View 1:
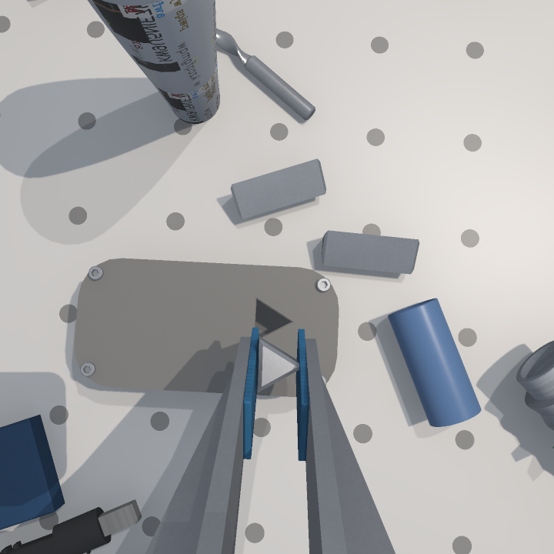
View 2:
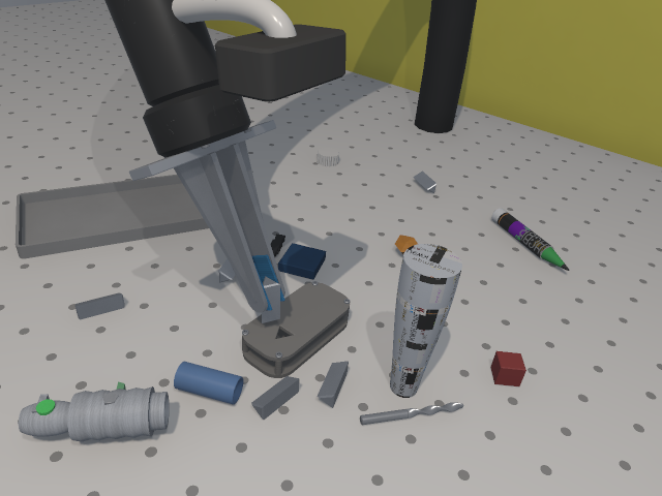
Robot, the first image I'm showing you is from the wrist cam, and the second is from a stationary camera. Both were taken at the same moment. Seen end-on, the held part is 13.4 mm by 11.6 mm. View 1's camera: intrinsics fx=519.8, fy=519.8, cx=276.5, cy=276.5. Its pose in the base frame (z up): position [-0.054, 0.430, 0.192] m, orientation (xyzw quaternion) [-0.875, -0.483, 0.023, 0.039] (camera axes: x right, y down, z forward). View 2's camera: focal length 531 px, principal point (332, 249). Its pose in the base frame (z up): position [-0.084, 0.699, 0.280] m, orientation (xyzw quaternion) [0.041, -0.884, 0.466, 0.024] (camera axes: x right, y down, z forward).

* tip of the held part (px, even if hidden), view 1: (270, 357)
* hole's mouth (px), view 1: (267, 320)
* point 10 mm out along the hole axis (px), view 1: (266, 320)
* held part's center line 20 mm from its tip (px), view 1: (272, 362)
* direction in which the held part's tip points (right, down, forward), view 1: [-0.04, 0.09, 1.00]
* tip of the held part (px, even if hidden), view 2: (269, 318)
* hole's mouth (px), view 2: (283, 332)
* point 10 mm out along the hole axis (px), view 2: (283, 322)
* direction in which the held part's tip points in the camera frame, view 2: [-0.06, 0.80, 0.59]
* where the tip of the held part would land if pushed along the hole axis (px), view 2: (269, 326)
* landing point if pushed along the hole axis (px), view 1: (271, 356)

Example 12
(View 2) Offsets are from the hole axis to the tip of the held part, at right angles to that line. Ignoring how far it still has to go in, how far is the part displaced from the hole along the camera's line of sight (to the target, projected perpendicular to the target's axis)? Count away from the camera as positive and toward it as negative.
+6.4 mm

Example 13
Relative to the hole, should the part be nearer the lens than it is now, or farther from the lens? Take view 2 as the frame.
Nearer

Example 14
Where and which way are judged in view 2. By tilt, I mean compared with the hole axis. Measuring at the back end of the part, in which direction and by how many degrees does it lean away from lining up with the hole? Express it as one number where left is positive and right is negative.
+2°

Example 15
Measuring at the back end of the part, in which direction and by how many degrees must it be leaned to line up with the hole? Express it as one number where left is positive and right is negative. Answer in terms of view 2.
-2°

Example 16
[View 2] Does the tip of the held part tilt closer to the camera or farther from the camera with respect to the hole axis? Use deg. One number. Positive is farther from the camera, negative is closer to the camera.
2

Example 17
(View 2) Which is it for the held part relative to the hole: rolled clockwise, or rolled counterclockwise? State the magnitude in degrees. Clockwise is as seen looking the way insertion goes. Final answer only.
1 degree counterclockwise

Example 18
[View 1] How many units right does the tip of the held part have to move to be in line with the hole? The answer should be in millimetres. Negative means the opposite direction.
-1.3

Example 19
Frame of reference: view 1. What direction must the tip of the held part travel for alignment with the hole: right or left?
left
